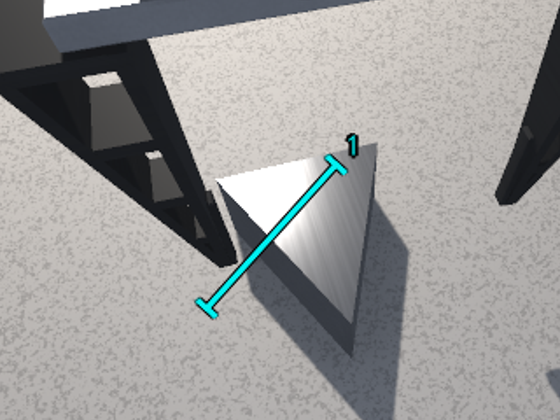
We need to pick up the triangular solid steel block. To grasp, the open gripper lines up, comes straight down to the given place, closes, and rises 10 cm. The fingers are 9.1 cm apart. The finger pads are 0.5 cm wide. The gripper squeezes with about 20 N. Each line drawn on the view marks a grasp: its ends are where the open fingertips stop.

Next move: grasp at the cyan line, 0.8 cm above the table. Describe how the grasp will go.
It slips out of the fingers as they lift.
